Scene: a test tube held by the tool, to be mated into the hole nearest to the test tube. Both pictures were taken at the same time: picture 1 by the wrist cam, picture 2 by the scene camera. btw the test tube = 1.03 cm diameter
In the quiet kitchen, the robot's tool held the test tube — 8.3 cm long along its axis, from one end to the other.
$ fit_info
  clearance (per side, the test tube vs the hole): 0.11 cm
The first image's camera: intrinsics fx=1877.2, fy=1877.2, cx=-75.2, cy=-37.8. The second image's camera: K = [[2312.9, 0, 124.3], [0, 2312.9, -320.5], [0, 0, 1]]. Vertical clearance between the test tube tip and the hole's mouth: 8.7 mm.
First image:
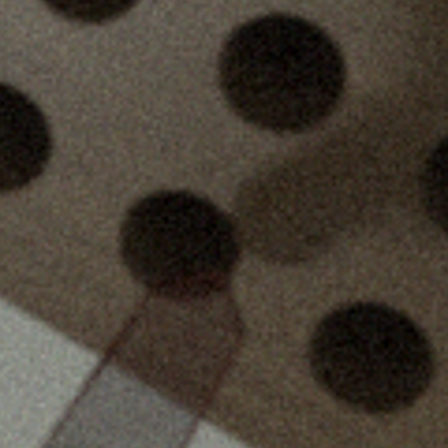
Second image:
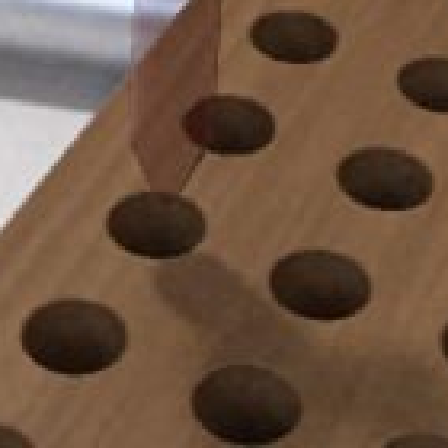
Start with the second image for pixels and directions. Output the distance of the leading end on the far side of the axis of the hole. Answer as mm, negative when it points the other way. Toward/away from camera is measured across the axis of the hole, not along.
-5
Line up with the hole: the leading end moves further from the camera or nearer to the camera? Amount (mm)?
Further, 5 mm
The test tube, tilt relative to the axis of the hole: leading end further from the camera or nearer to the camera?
Nearer
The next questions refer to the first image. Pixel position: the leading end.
x=215, y=283
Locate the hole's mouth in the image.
x=178, y=246
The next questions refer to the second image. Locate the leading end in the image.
x=166, y=198
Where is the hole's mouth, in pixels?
x=156, y=222
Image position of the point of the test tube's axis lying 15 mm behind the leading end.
x=172, y=94
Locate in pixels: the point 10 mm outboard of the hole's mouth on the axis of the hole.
x=160, y=160
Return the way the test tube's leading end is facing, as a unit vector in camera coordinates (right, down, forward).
[-0.04, 0.91, 0.40]
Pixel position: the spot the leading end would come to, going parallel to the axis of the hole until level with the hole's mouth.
x=162, y=252
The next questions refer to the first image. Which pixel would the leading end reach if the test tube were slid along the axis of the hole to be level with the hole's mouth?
x=230, y=246
